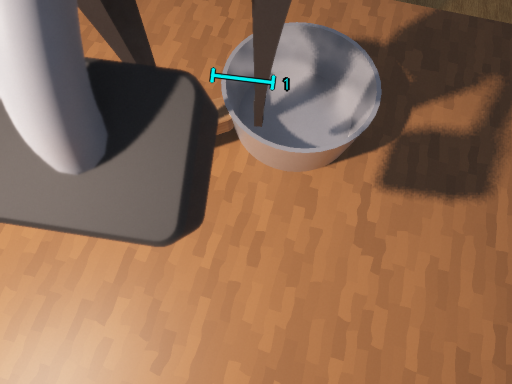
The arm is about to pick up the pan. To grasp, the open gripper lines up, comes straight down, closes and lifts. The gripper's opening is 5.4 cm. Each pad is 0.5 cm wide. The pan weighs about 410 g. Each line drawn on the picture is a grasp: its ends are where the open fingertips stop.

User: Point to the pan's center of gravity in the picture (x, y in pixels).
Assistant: (285, 108)

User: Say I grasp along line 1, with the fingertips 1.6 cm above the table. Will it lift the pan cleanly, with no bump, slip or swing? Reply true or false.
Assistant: false
